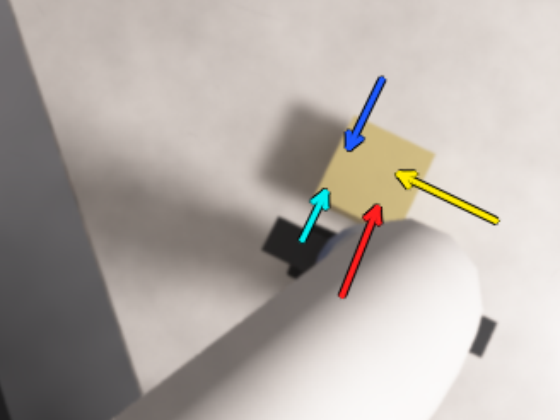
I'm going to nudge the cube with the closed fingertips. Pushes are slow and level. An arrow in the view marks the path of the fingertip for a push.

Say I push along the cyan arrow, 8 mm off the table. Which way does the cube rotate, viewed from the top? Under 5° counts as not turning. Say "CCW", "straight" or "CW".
CW
